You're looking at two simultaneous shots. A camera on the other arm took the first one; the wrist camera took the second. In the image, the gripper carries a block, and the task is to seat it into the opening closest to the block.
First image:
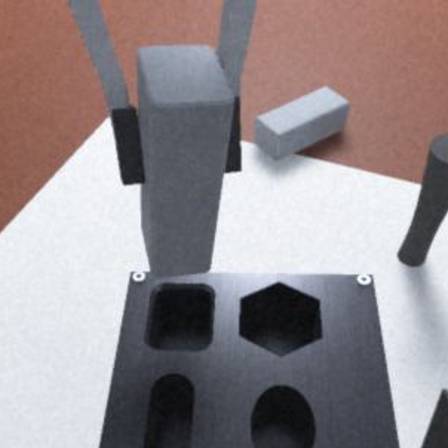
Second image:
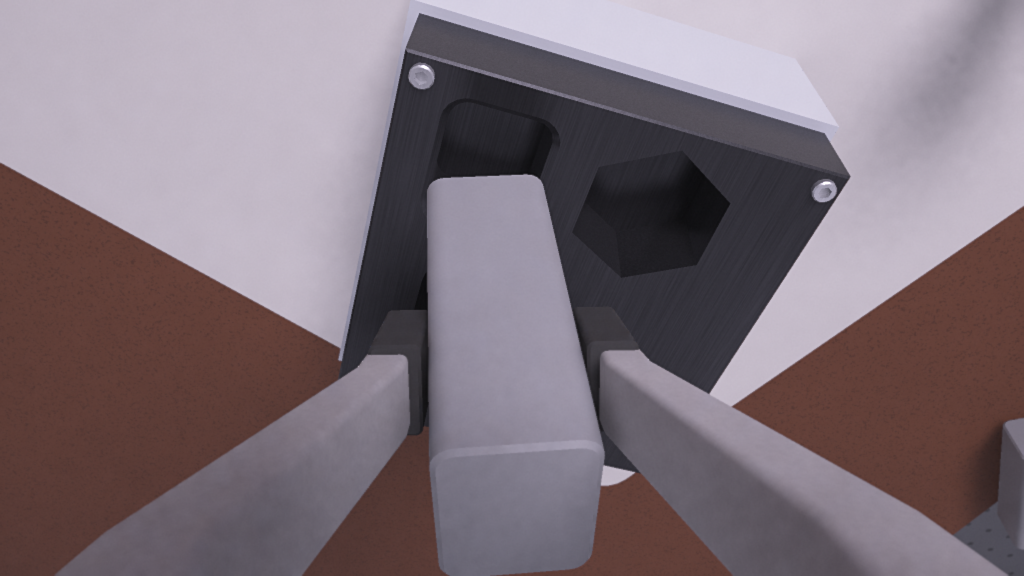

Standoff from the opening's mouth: 39.9 mm
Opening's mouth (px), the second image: (487, 174)
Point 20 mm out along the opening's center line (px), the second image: (482, 213)
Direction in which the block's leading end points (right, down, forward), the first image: [-0.08, 0.55, 0.83]
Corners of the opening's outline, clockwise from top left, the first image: (155, 285), (212, 286), (208, 348), (146, 346)
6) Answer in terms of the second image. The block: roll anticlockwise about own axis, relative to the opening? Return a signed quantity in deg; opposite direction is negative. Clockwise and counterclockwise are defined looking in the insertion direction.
15.6
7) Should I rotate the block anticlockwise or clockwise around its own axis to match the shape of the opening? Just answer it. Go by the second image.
Clockwise
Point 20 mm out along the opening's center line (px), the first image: (176, 289)
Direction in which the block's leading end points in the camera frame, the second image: [-0.09, -0.63, 0.77]
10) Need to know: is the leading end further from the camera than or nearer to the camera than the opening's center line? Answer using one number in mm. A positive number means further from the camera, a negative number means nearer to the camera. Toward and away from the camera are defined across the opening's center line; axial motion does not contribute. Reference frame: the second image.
-6.6
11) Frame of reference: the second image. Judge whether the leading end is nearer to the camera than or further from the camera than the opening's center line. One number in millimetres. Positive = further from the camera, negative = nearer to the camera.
-6.6
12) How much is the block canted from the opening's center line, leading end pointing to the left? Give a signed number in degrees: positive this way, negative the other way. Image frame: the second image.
7.5
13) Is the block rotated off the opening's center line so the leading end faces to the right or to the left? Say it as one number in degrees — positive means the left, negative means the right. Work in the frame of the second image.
7.5
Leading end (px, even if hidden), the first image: (175, 247)
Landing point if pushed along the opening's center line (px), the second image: (495, 154)
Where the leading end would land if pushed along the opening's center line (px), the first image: (182, 304)
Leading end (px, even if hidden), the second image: (486, 237)
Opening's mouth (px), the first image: (180, 315)
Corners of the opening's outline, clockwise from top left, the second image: (452, 100), (558, 130), (519, 239), (423, 214)
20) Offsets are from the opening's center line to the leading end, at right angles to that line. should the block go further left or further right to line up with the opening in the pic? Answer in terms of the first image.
further left
